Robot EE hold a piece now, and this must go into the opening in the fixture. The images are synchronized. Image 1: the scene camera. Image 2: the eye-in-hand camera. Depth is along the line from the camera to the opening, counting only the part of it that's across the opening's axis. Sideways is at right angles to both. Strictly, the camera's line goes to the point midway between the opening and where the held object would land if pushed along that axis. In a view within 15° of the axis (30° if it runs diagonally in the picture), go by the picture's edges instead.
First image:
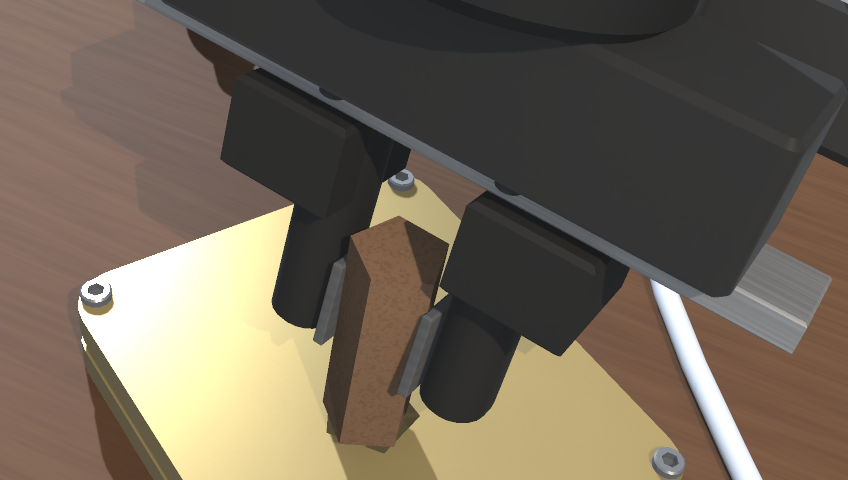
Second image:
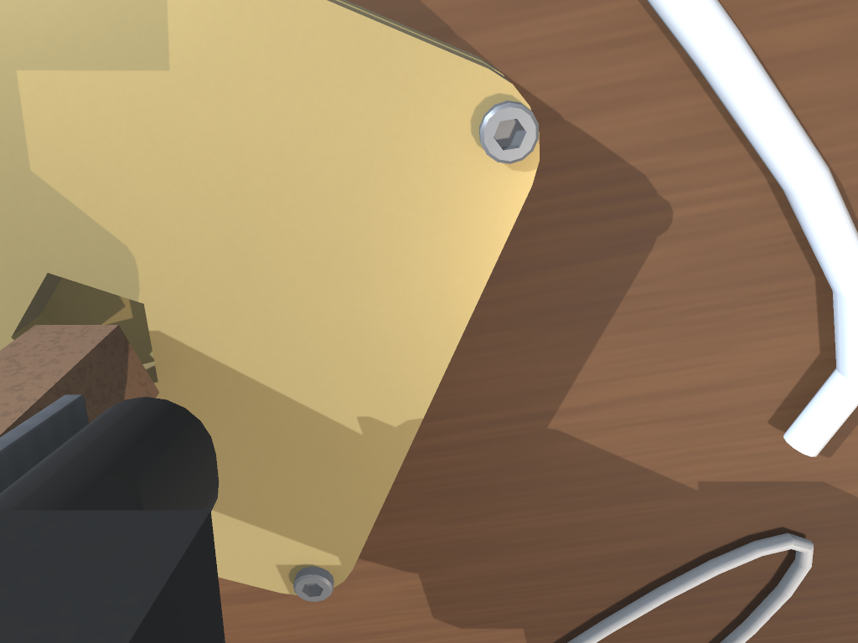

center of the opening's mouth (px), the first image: (369, 411)
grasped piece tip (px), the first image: (365, 415)
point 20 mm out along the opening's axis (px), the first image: (380, 351)
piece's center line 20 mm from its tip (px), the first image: (379, 351)
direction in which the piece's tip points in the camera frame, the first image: [-0.17, 0.72, 0.67]
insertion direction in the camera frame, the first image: [-0.14, 0.70, 0.70]
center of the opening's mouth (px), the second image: (88, 341)
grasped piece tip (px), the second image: (90, 374)
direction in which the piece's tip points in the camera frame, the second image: [0.00, -0.43, 0.90]
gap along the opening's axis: 3.3 mm
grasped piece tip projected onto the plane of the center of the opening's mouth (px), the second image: (102, 362)
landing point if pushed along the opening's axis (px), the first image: (364, 424)
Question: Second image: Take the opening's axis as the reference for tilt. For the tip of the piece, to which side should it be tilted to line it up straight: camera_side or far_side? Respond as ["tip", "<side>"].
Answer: ["tip", "camera_side"]
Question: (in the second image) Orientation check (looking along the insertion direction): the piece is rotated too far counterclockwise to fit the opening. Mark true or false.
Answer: True
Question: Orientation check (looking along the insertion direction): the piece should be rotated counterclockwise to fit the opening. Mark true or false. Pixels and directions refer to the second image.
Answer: False
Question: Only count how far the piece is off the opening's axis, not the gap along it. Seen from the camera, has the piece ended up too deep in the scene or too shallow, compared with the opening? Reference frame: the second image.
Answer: Too deep
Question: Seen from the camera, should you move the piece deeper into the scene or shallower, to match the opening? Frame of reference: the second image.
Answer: Shallower
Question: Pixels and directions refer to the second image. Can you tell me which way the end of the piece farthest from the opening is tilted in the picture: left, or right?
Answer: Left
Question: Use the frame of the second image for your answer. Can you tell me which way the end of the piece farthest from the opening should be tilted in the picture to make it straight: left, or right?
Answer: Right
